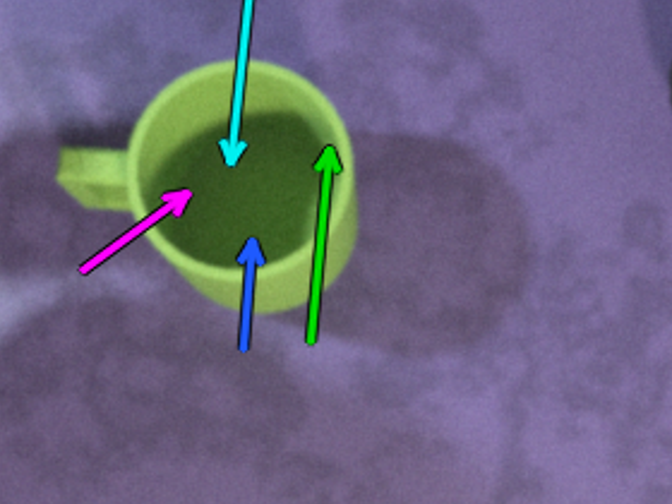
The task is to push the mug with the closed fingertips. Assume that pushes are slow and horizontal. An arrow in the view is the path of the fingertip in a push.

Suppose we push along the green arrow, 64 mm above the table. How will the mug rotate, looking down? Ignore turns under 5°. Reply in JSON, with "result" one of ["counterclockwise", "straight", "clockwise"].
{"result": "counterclockwise"}
